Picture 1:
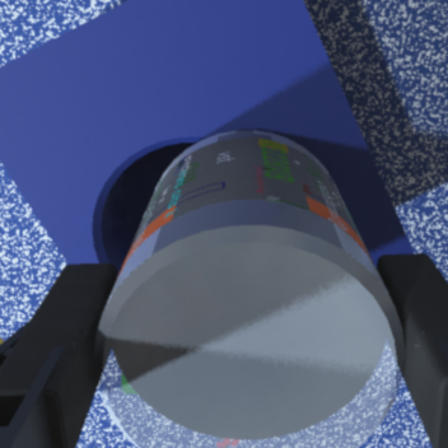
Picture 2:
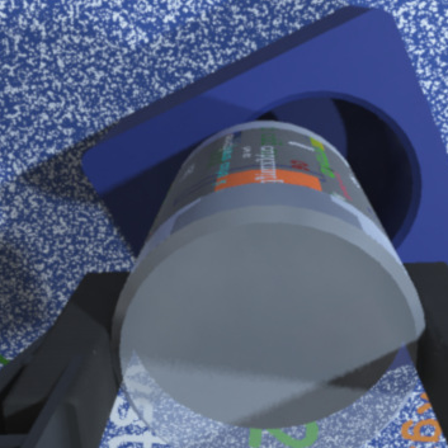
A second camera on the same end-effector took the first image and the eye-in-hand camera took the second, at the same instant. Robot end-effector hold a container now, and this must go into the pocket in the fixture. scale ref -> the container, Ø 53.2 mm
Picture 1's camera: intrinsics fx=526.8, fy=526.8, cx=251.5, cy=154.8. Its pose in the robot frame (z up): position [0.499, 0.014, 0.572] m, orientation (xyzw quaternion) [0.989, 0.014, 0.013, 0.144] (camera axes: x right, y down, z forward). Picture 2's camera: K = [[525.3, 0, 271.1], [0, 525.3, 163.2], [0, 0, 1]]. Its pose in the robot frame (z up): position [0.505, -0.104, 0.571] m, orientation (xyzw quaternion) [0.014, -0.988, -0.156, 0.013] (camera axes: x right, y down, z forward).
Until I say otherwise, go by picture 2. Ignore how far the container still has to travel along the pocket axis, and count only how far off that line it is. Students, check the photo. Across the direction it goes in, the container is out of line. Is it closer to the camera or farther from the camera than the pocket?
Farther

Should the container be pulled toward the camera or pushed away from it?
pulled

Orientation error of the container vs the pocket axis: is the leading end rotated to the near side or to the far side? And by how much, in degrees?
0.7 degrees to the far side

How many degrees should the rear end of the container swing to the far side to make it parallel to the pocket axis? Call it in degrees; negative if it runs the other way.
0.7
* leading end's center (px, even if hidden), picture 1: (246,219)
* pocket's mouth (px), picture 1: (195,235)
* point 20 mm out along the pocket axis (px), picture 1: (188,270)
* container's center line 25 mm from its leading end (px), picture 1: (247,263)
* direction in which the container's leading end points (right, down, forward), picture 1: [-0.02, -0.30, 0.95]
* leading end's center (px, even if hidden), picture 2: (265,212)
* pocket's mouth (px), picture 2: (317,194)
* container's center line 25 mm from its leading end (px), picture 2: (266,253)
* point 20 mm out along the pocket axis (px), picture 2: (326,224)
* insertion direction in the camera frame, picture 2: [-0.02, -0.31, 0.95]
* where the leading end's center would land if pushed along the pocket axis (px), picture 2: (265,211)
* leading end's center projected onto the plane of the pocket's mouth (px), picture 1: (246,219)
